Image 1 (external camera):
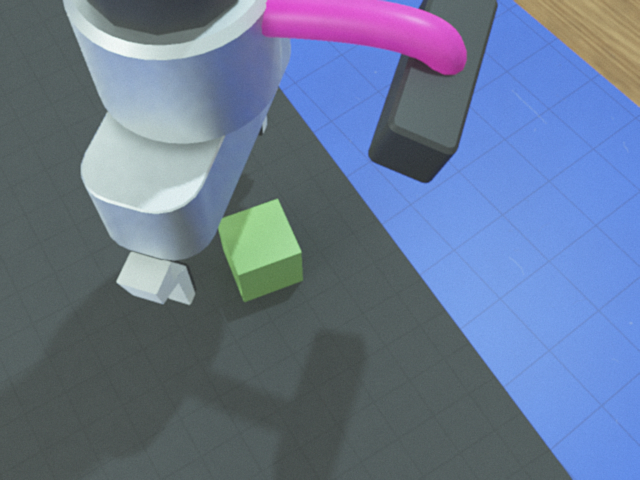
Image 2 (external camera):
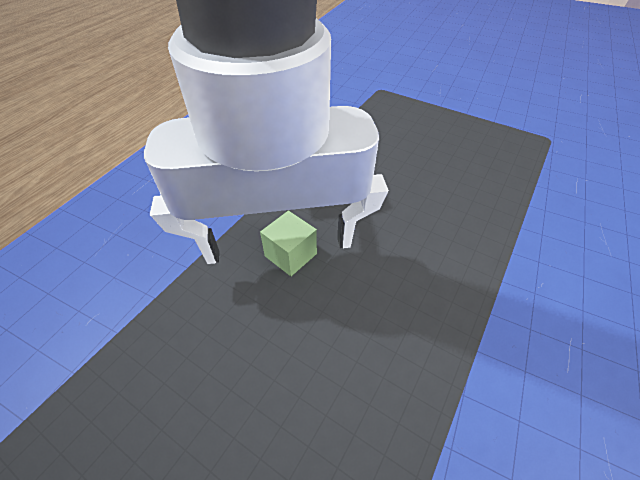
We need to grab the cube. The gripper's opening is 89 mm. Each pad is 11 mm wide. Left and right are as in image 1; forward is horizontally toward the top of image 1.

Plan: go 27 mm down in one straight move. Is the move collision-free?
Yes
